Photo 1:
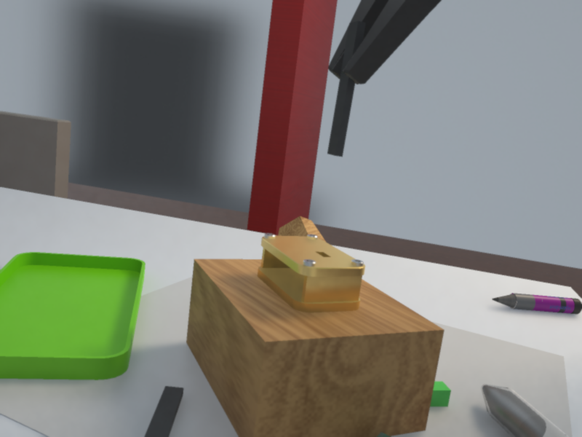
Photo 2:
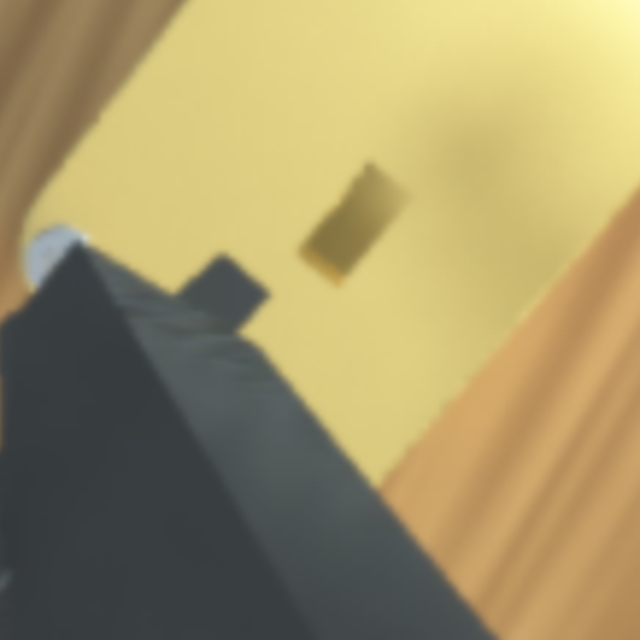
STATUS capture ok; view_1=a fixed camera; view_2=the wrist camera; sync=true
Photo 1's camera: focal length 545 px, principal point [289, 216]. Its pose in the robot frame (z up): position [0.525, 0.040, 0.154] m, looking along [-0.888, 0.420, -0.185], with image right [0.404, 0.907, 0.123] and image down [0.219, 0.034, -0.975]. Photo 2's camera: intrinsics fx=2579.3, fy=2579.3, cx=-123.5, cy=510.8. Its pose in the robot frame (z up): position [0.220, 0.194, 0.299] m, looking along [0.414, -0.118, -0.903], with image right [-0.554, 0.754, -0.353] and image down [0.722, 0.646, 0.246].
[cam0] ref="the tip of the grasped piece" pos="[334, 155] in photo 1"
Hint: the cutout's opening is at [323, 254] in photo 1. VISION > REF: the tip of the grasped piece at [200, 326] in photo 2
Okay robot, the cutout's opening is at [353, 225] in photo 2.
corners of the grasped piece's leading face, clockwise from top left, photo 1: [327, 153], [334, 154], [342, 156], [335, 155]
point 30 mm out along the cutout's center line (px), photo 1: [330, 200]
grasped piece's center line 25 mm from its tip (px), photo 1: [342, 108]
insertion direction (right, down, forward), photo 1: [-0.12, 0.98, 0.19]
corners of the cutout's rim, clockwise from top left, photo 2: [369, 160], [413, 196], [337, 288], [294, 253]
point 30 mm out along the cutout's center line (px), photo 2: [278, 283]
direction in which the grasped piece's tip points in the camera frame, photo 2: [0.33, -0.27, 0.91]
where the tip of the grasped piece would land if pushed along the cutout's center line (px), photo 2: [353, 210]
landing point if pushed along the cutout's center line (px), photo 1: [321, 253]

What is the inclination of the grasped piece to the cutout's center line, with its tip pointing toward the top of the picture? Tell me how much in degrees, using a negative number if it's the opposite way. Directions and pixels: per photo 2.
+1

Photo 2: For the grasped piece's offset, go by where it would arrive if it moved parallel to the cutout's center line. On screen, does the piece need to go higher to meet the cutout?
No

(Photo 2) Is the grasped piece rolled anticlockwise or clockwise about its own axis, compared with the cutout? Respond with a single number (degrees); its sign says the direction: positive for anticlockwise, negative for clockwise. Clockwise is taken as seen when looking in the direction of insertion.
-2

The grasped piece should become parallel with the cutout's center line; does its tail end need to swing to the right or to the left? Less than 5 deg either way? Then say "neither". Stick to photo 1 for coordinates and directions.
neither
